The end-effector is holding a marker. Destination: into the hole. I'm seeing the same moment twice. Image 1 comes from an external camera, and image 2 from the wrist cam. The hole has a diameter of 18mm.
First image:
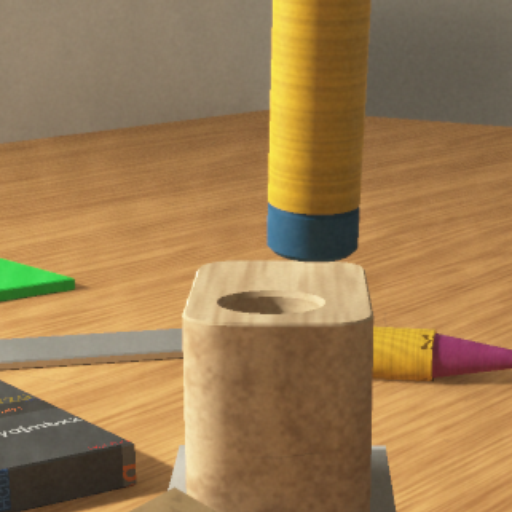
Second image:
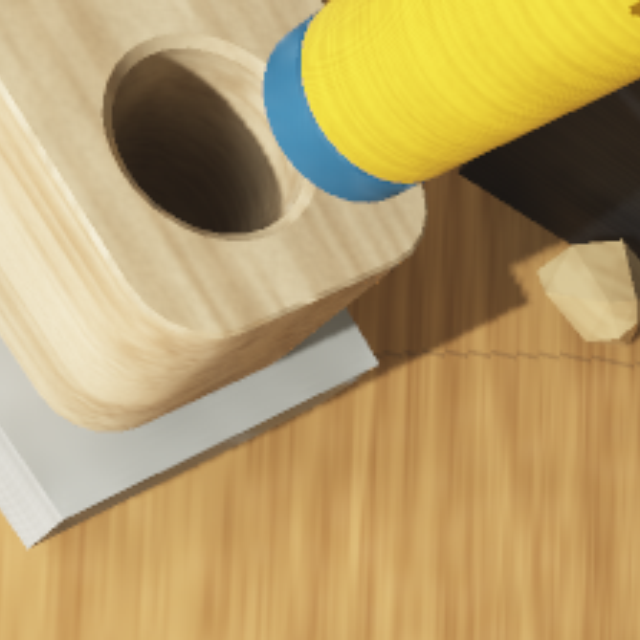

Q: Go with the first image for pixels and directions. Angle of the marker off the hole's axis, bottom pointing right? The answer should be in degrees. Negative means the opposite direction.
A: -2

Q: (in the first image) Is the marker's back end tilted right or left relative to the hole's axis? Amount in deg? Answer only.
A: 2 degrees right
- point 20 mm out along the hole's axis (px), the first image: [270, 192]
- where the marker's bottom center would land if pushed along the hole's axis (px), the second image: [306, 157]
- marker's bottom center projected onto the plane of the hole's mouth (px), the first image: [311, 307]
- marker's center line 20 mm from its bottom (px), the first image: [316, 138]

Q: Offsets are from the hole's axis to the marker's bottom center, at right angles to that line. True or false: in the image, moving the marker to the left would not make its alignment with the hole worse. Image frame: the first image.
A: True
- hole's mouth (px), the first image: [271, 301]

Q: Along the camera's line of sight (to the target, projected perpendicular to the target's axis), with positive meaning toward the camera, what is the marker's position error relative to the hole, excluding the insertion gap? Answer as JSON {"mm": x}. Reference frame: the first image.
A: {"mm": 4.6}

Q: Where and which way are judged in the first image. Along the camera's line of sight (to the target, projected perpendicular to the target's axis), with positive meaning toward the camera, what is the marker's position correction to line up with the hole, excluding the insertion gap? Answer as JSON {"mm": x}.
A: {"mm": -4.6}
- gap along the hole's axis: 10.5 mm
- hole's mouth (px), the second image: [215, 137]

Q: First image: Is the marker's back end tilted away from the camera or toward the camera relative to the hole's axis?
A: toward

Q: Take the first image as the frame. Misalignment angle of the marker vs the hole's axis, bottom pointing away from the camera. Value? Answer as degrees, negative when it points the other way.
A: +8
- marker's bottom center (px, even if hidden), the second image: [343, 116]
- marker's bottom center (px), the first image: [312, 249]
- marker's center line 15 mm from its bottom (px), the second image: [421, 69]
